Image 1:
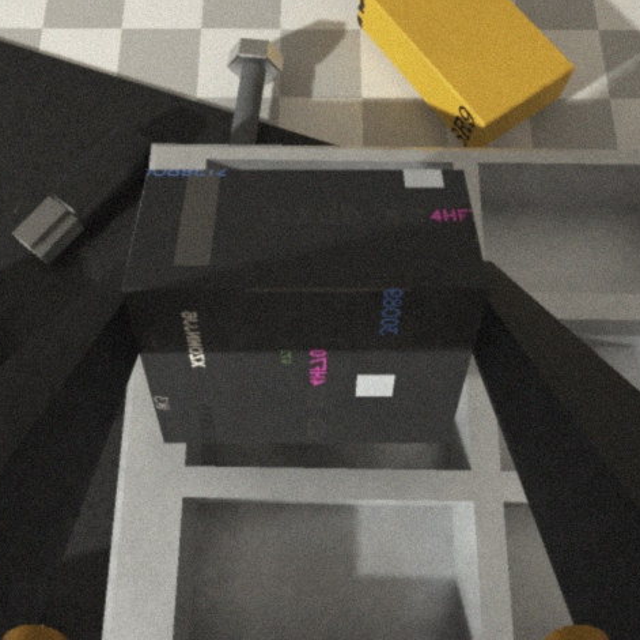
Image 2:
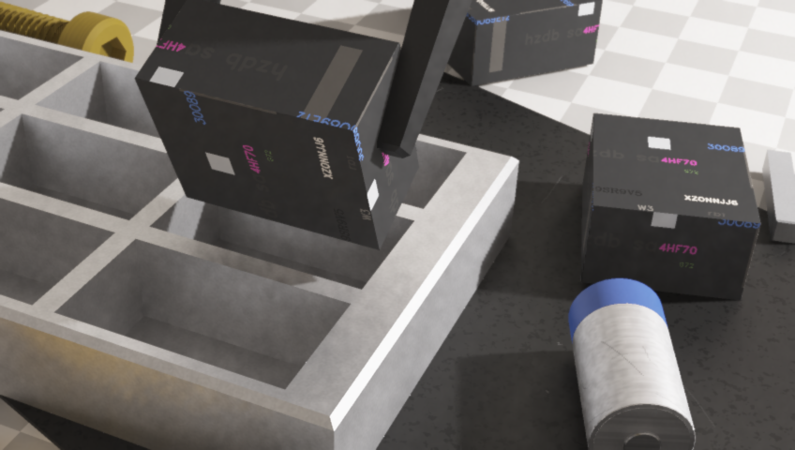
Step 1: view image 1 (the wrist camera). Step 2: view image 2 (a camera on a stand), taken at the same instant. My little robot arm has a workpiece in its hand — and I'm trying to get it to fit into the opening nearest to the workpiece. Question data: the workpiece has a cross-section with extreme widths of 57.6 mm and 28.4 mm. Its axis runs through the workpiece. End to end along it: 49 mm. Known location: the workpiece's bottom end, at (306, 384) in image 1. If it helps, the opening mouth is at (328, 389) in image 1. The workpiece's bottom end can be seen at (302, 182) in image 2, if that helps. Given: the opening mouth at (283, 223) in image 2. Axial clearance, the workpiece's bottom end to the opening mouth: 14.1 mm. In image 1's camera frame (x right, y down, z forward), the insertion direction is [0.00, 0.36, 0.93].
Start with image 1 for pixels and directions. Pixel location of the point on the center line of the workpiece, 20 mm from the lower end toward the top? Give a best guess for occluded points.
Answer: (305, 327)
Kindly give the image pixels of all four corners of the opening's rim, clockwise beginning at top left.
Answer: (195, 313), (462, 317), (471, 470), (184, 466)
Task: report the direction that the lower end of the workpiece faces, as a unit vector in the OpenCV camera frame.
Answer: [0.00, 0.69, 0.73]
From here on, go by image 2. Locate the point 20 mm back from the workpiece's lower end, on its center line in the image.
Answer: (288, 136)
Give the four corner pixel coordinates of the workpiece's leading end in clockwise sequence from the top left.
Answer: (232, 120), (419, 167), (379, 250), (186, 197)
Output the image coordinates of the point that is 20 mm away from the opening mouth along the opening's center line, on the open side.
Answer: (282, 162)
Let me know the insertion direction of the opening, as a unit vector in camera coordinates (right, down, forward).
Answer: [-0.04, 0.82, 0.56]
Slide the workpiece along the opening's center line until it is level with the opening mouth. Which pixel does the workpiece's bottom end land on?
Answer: (302, 225)
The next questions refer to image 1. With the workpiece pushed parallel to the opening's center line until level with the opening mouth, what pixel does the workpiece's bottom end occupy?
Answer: (306, 395)
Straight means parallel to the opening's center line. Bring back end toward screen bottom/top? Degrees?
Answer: Toward screen bottom, 22°
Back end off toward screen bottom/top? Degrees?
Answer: Toward screen top, 22°
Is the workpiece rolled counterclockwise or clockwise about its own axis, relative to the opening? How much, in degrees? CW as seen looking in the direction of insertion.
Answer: 1° counterclockwise
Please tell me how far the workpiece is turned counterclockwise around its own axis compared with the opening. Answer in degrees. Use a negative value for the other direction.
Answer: 1
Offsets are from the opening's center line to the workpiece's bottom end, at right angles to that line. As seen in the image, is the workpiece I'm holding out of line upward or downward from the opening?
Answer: downward
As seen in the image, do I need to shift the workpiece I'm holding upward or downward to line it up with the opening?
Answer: upward
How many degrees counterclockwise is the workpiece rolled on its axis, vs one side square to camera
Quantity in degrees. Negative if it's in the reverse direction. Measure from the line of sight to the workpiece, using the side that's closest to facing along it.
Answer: 0
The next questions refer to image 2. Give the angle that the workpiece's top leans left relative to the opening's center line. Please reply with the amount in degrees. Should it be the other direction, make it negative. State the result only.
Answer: 10
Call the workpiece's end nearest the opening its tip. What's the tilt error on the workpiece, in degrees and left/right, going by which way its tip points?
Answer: 10° right
